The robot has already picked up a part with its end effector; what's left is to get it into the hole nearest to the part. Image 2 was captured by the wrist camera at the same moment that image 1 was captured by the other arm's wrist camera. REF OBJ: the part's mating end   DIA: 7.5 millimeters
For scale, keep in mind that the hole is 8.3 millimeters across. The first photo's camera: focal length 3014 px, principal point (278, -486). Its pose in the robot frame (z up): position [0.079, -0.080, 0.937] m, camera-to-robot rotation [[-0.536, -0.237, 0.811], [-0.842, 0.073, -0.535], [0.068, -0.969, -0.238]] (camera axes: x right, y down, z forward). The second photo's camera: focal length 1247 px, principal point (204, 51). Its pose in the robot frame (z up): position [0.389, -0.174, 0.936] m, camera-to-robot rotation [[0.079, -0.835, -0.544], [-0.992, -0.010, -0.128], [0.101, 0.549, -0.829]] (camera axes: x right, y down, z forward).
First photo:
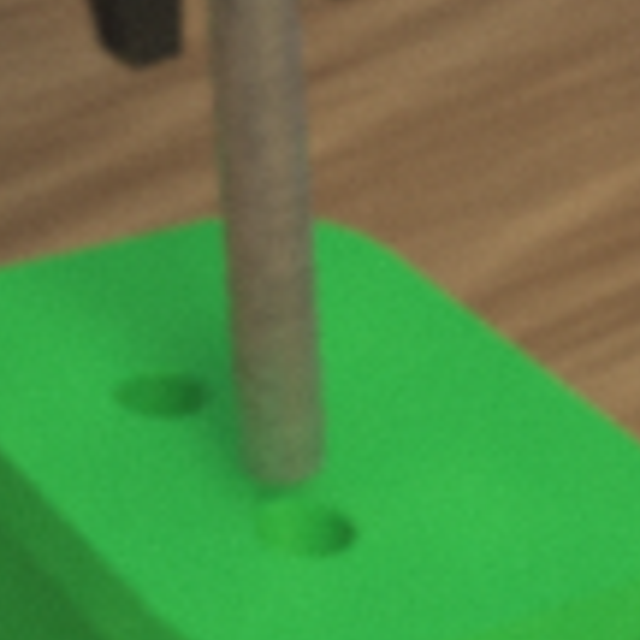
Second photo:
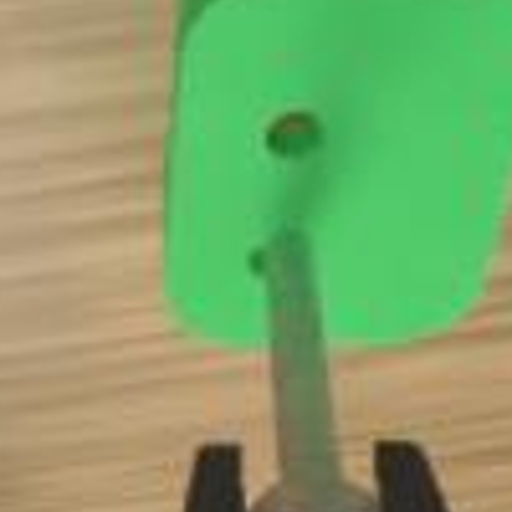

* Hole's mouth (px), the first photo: (304, 527)
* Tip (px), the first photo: (282, 459)
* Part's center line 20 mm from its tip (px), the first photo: (268, 241)
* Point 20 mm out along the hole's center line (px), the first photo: (321, 307)
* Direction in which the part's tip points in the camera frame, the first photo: [0.06, 0.97, 0.24]
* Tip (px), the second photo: (288, 250)
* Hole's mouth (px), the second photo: (276, 259)
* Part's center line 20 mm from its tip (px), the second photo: (297, 343)
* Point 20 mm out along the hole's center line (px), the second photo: (297, 358)
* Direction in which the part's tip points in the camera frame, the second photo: [0.00, -0.49, 0.87]
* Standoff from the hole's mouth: 3 mm
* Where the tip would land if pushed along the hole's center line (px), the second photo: (284, 234)
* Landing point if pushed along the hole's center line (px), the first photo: (280, 495)
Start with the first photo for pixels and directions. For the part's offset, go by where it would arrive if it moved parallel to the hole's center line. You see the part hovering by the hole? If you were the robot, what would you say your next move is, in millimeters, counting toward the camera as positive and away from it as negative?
+4 mm
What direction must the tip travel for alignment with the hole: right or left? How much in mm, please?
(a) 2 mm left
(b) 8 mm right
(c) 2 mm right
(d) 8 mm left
c
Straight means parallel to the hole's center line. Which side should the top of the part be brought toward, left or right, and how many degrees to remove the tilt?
Right, 7°
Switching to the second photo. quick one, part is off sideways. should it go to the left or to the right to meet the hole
to the left
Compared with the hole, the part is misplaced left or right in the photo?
Right
